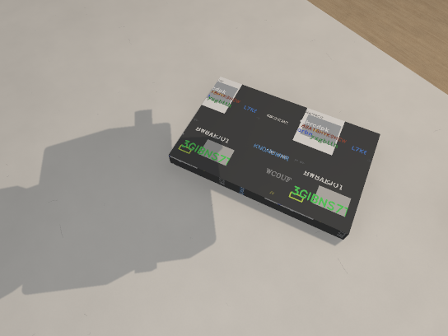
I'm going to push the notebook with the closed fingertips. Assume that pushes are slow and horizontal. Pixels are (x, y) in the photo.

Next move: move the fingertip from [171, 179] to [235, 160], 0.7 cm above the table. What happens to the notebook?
It slides, and turns clockwise by about 10° (seen from above).
